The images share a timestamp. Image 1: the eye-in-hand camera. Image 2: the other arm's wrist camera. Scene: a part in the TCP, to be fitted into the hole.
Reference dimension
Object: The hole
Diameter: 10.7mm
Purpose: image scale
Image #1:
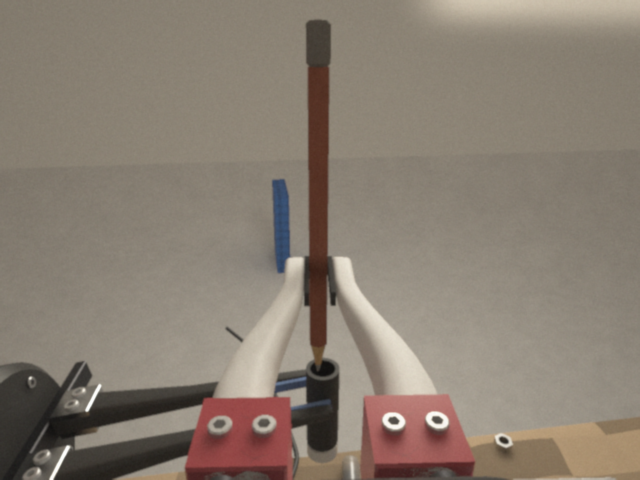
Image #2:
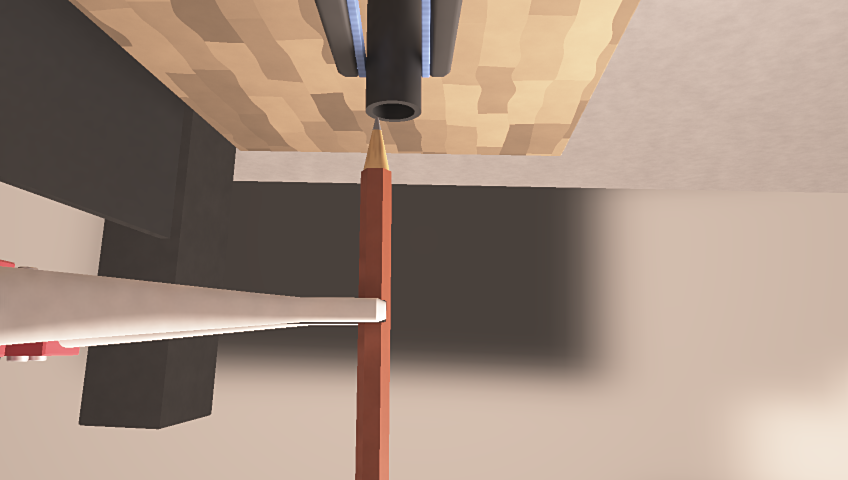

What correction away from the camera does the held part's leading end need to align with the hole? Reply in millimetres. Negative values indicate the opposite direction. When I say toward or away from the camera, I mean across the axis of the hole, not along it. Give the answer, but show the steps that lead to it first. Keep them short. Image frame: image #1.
Image #1: leading end at [318, 370], hole at [322, 368]
Image #2: leading end at [377, 117], hole at [393, 111]
Let g be the gap along the axis, d the offset away from image #1's camera, and s the offset to the right in image #1
s ≈ -1.9 mm
In image #1 it looks -0.7 mm out along the axis: 0.77 g + 0.63 d = -0.7
In image #2 it looks -4.1 mm across the axis (right is positive): 1.0 d - 0.03 s = -4.1
Solving: g = 2.5 mm, d = -4.2 mm
Answer: 4.2
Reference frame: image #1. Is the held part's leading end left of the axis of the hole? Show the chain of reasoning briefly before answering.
Leading end at [318, 370], hole at [322, 368]
Gap along the axis ≈ 2.4 mm
Pushed straight in, it lands at [318, 375]
Its miss has a component of 4.6 px left
Scale that way ≈ 2.42 px/mm
Offset = 4.6 / 2.42 = 1.9 mm
Answer: yes
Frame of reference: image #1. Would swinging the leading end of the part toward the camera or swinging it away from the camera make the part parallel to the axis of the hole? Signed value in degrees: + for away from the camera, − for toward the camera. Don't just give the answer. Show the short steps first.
If it were straight, the part would be seen about 50° from end-on
It's seen about 50° from end-on
Its back end leans 50 - 50 = 0°
Answer: 0
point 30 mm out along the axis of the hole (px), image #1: [323, 306]
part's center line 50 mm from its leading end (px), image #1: [318, 259]
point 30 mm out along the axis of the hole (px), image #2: [392, 228]
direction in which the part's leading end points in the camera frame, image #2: [0.00, -0.98, 0.17]
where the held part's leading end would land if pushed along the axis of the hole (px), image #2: [377, 108]
